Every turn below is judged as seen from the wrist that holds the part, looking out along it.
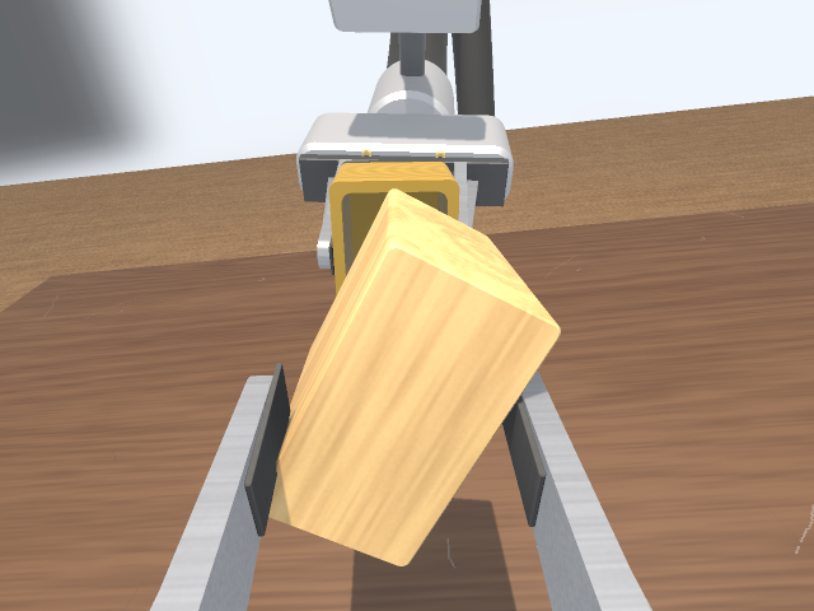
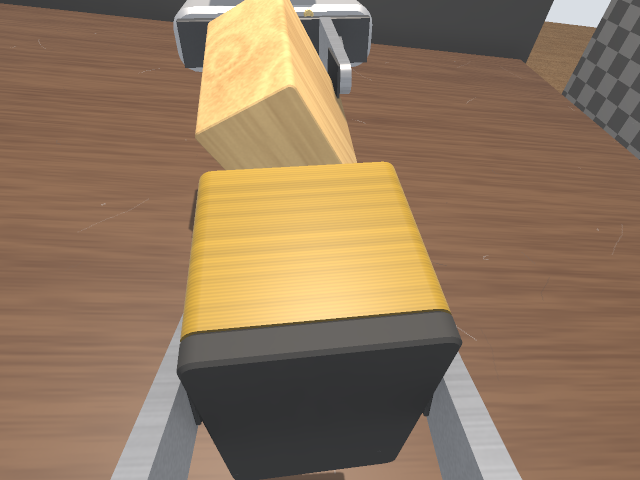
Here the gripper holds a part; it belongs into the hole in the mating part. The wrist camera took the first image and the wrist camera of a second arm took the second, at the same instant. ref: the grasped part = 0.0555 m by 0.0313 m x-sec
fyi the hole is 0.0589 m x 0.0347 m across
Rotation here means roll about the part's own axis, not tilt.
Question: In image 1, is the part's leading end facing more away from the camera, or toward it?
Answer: Away
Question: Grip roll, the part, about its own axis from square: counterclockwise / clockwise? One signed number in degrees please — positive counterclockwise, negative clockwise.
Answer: -28.1
